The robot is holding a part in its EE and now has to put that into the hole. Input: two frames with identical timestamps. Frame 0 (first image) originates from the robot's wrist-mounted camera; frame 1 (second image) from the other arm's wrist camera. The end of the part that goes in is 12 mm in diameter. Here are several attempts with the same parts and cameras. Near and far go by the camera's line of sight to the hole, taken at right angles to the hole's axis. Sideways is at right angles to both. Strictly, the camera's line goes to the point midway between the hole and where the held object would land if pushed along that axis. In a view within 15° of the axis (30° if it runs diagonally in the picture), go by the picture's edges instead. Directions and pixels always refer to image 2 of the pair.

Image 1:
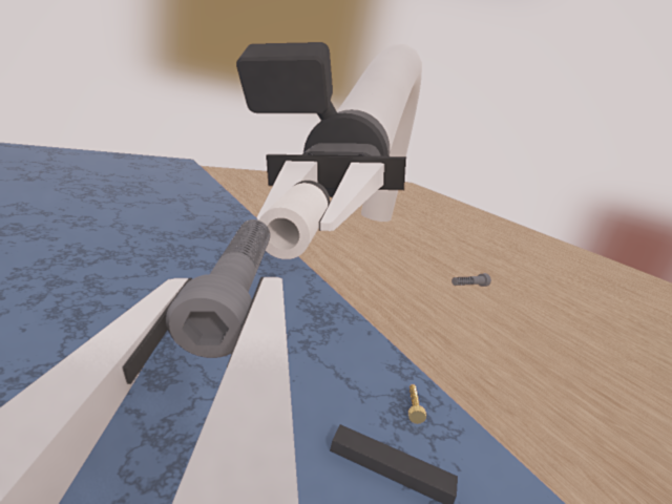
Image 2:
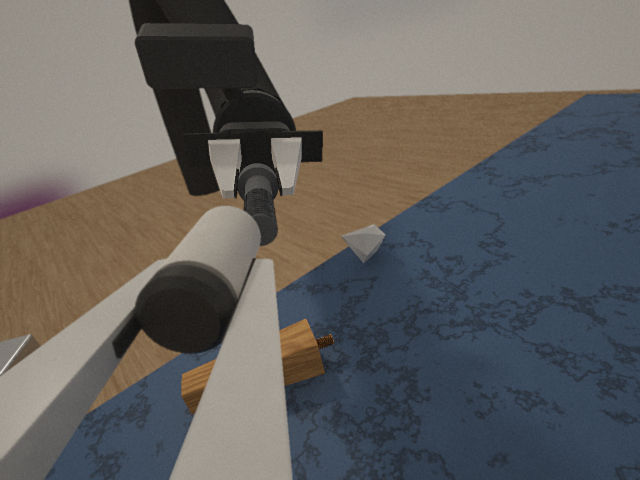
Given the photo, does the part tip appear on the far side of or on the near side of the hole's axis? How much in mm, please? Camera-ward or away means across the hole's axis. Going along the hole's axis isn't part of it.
5.1 mm to the near side
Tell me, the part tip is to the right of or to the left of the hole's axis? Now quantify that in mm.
8.5 mm right
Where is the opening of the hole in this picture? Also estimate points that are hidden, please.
[229, 235]

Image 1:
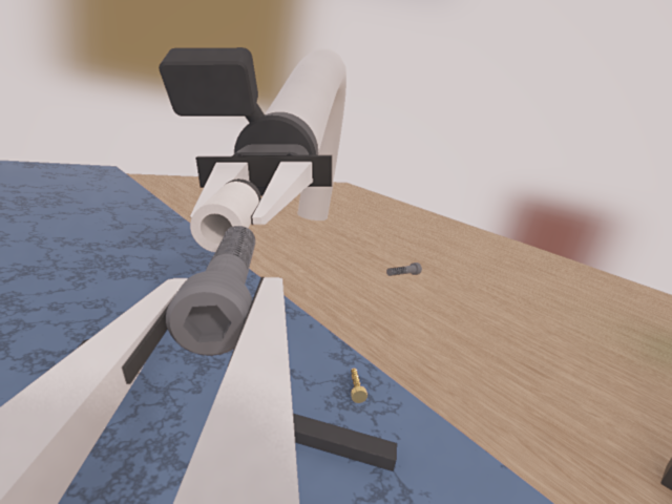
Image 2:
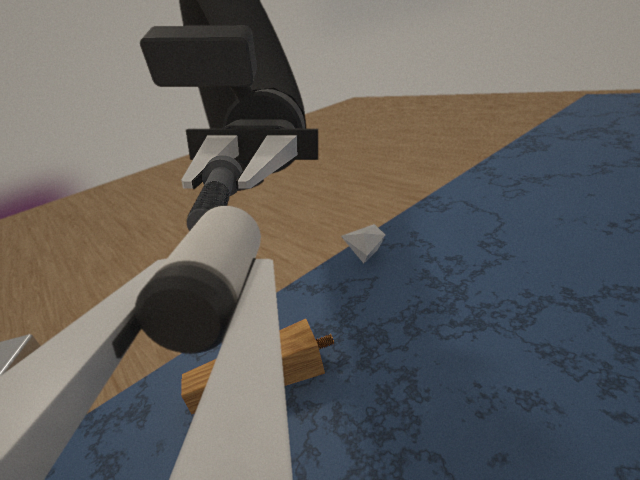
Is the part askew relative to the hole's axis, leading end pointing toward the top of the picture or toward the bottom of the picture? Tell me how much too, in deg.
3° down
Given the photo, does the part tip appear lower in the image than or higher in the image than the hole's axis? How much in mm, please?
0.5 mm lower
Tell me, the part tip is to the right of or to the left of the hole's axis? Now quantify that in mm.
11.7 mm left
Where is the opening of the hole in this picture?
[229, 235]

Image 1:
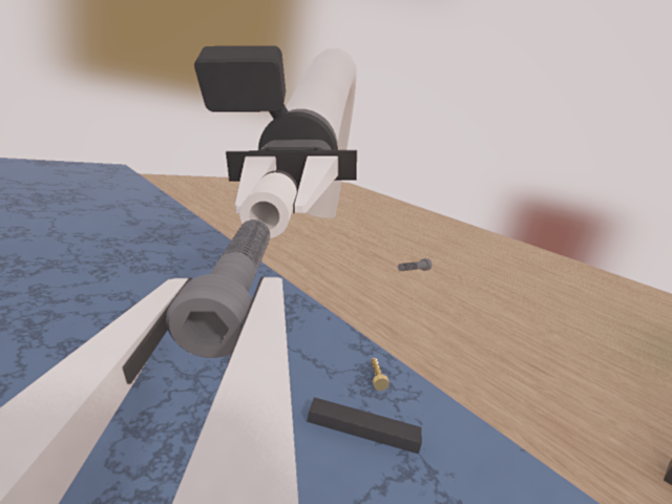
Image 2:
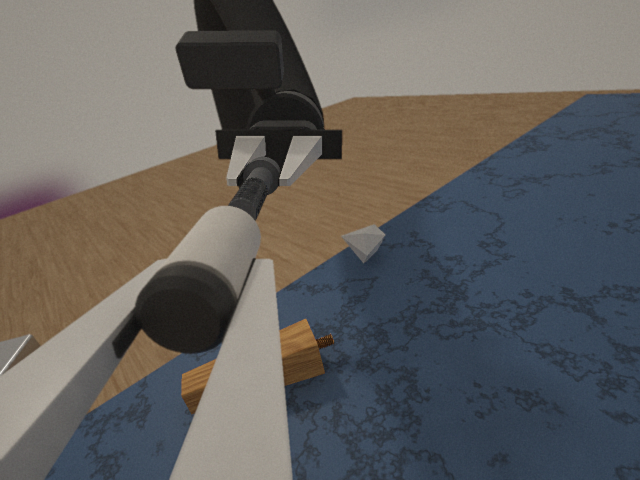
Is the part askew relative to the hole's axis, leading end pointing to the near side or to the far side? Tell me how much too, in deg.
0°
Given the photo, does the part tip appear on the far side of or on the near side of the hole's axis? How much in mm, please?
0.0 mm
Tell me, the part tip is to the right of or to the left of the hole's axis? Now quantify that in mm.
0.0 mm
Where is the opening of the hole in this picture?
[229, 235]

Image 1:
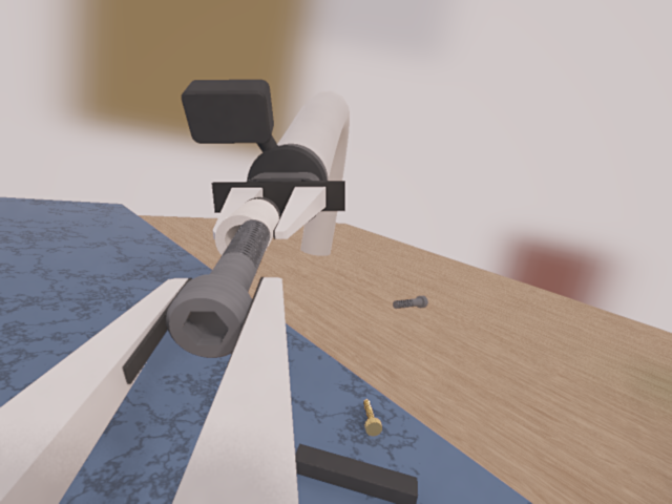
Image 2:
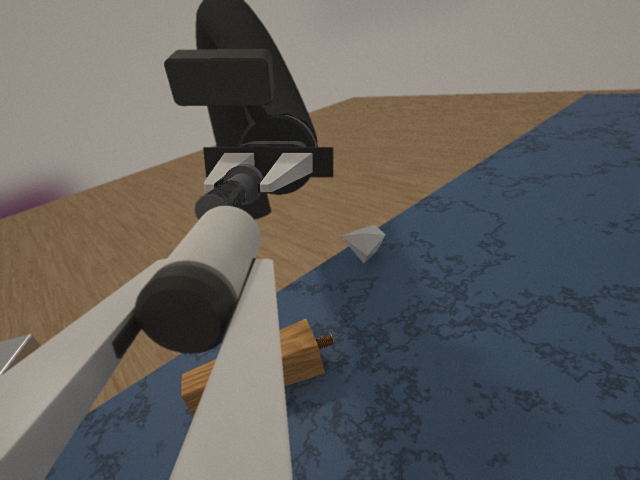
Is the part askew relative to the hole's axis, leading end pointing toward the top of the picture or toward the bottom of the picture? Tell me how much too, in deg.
6° up
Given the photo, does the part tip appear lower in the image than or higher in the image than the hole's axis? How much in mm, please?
5.2 mm higher
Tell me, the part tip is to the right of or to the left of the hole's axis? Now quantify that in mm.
7.7 mm left
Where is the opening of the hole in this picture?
[229, 235]

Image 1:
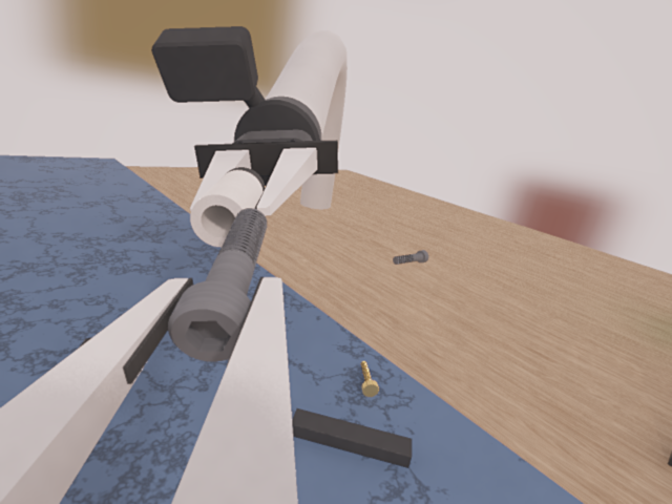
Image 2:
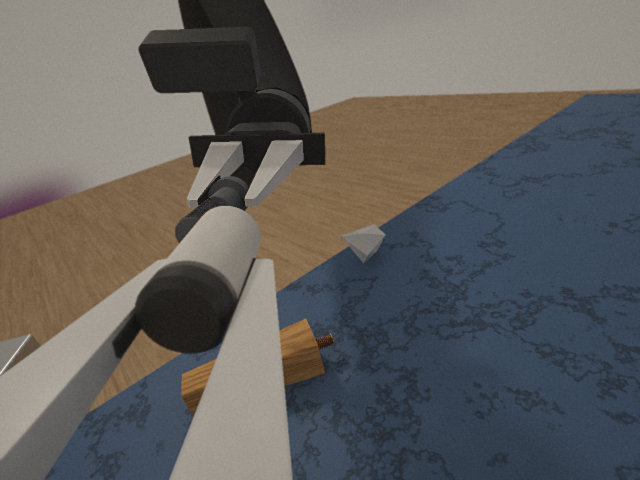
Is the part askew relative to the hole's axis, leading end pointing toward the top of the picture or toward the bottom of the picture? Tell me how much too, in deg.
5° up
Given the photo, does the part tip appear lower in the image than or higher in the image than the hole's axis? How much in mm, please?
0.1 mm lower
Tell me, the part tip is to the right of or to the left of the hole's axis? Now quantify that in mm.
12.4 mm left
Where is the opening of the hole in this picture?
[229, 235]
